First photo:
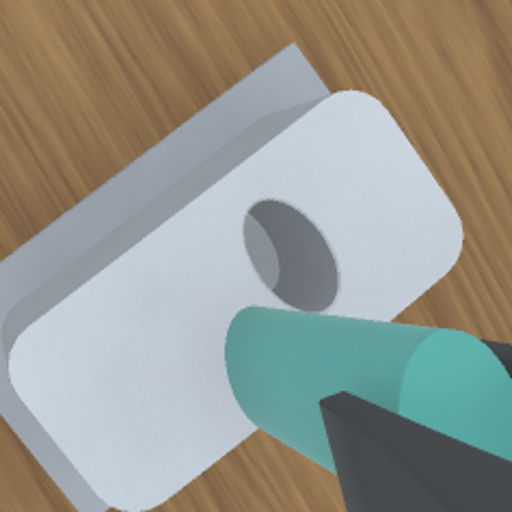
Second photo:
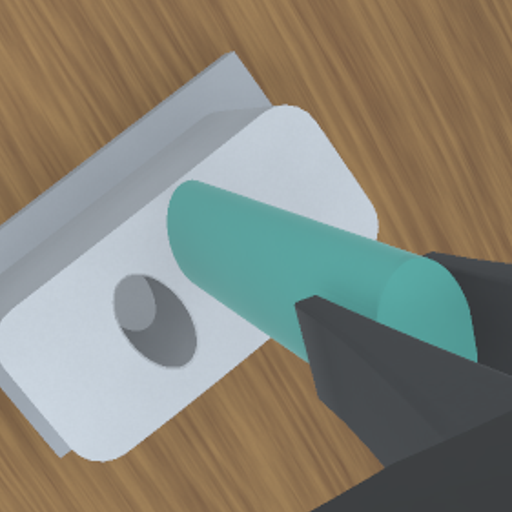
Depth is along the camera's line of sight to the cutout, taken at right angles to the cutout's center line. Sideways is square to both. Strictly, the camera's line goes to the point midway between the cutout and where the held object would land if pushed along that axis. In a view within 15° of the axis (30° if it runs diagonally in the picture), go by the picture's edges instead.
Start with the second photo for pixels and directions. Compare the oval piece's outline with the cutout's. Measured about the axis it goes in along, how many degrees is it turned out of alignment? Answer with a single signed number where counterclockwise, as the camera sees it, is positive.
-20.6 degrees
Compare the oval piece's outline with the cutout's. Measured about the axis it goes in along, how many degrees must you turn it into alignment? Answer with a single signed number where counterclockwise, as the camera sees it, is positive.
+20.6 degrees
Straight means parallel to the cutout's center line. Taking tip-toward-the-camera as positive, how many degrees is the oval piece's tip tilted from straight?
3.5 degrees
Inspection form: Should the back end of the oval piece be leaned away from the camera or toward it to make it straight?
The back end should be leaned 3.5° toward the camera.
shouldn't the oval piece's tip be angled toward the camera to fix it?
no
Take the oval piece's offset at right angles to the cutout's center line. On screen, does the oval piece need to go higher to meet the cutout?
No
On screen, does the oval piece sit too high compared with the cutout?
Yes
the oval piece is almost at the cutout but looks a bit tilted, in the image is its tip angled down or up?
its tip is angled up.
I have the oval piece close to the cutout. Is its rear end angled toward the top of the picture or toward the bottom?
Bottom
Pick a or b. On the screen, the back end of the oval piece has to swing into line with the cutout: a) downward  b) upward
b
